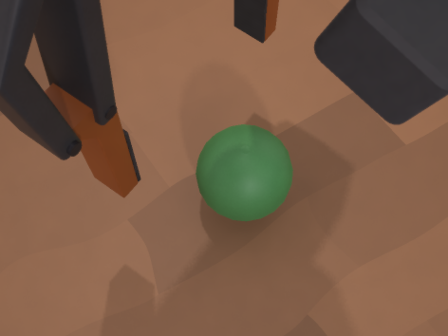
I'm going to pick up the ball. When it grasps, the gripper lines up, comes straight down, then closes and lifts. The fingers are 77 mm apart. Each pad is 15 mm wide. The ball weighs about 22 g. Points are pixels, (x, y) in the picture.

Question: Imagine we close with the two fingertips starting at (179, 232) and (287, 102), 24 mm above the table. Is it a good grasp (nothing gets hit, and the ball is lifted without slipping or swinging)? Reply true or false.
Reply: true
